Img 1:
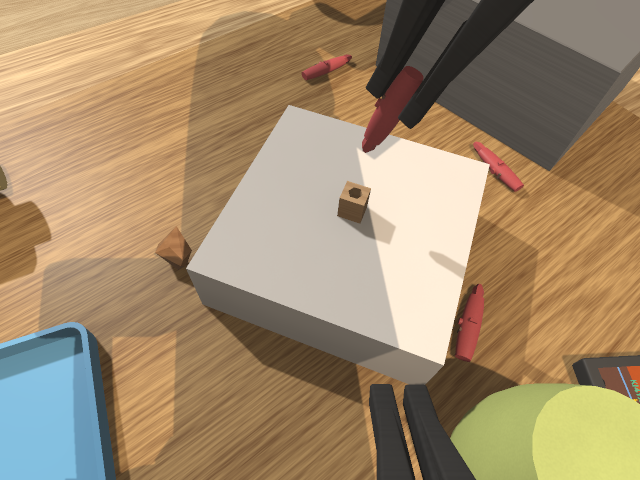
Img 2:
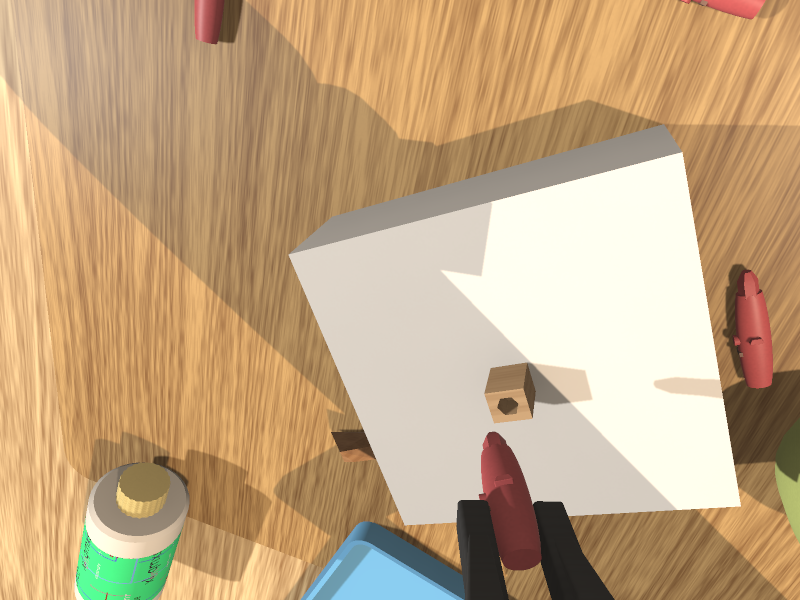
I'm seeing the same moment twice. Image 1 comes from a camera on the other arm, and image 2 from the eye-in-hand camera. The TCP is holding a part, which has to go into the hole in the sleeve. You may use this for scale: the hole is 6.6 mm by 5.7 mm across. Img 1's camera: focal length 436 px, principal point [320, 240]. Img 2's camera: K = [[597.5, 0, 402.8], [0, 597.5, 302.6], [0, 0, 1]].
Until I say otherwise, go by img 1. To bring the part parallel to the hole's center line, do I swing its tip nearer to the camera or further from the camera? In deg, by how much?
2 degrees nearer

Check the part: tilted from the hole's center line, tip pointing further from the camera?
Yes

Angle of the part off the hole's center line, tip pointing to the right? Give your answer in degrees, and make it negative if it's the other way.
-16

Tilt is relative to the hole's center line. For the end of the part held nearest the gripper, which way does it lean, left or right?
right

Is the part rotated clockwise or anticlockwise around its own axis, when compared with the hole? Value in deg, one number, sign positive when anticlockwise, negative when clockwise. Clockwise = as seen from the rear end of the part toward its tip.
-6

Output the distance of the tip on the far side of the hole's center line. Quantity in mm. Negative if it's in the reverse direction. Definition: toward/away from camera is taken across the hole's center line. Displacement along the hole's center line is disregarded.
6

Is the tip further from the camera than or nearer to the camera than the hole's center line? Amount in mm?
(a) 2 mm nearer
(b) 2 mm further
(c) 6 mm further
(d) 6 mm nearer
c

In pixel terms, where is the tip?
[365, 150]

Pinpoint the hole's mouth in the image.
[355, 193]

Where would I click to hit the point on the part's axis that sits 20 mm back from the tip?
[386, 117]

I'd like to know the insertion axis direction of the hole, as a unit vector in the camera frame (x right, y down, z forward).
[-0.04, 0.53, 0.85]

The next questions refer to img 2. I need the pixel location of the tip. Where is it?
[492, 435]

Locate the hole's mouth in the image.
[508, 406]

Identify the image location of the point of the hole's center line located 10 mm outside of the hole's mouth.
[504, 427]

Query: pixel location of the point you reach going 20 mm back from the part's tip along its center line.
[504, 486]

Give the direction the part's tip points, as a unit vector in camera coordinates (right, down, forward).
[0.01, -0.35, 0.94]

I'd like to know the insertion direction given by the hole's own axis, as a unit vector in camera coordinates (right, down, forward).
[0.26, -0.44, 0.86]

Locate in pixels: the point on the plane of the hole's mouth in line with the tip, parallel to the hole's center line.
[502, 389]

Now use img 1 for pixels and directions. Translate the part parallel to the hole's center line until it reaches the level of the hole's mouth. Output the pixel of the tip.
[359, 183]
